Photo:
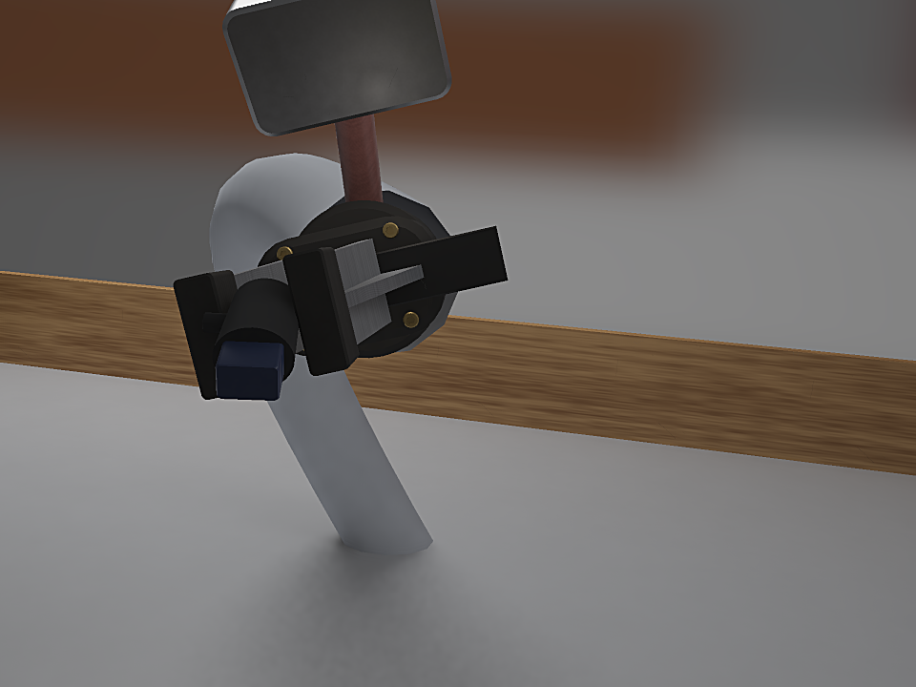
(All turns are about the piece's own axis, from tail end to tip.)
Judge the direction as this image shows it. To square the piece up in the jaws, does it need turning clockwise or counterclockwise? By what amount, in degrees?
17° counterclockwise
